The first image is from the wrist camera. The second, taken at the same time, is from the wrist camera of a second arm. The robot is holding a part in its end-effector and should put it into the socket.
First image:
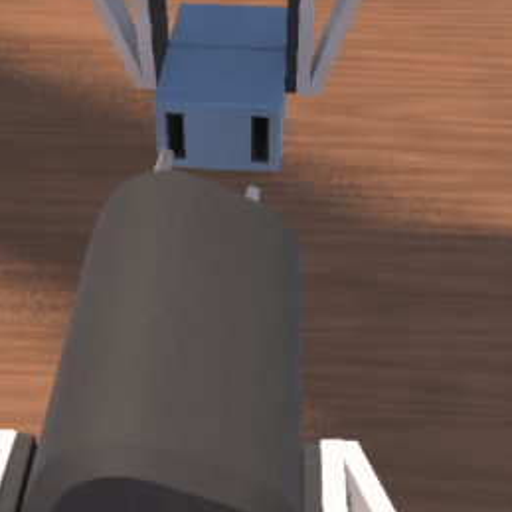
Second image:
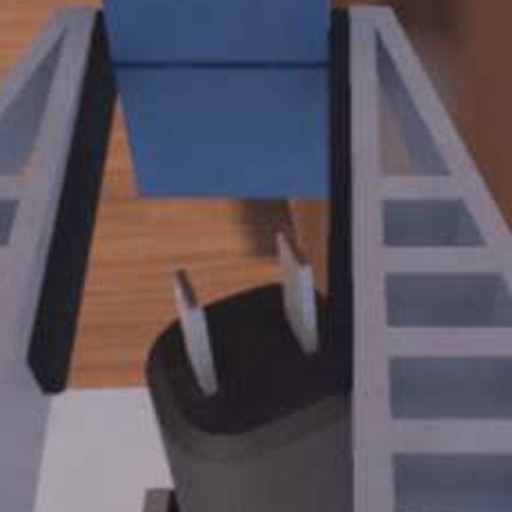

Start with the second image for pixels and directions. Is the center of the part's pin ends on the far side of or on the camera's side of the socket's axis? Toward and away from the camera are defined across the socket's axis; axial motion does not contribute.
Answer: camera's side
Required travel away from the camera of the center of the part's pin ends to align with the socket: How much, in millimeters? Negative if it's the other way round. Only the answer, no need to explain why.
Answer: +2
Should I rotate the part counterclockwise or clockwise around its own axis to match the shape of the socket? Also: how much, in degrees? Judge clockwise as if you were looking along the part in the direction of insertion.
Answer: counterclockwise, 24 deg
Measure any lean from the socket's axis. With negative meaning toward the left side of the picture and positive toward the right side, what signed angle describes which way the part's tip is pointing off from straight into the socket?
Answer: -2°
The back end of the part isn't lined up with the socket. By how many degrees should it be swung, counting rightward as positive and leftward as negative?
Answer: -2°
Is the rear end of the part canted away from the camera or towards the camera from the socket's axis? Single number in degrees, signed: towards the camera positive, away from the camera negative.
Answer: +2
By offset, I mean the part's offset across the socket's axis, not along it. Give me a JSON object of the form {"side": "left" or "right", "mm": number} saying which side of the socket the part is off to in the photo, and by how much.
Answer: {"side": "left", "mm": 1}
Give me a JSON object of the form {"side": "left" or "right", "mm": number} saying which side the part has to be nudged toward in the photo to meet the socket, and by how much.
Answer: {"side": "right", "mm": 1}
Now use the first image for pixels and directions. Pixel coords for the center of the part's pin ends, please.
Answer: x=203, y=185
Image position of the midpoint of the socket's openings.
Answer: x=217, y=138
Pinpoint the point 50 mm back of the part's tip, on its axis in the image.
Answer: x=171, y=445
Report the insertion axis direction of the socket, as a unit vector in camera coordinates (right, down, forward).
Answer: [0.07, -0.78, 0.63]
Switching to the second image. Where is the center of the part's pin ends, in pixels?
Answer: x=241, y=268
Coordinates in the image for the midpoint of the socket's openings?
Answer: x=237, y=160
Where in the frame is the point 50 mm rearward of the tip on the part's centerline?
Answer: x=274, y=498
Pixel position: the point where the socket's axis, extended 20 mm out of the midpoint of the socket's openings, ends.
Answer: x=248, y=281
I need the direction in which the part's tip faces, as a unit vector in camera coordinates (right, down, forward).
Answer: [-0.04, -0.77, -0.64]
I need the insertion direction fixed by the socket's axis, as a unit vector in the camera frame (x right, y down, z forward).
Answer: [0.00, -0.75, -0.67]
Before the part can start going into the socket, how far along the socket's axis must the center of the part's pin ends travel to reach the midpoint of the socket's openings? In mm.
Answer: 15 mm
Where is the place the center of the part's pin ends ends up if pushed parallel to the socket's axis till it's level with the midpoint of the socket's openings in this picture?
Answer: x=231, y=172
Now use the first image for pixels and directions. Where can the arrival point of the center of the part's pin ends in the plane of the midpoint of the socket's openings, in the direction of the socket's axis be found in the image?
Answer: x=214, y=127
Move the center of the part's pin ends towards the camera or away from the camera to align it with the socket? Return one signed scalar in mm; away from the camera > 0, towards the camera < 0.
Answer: +2
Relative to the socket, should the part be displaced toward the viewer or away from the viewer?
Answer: Away from the viewer
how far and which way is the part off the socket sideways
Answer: 1 mm left
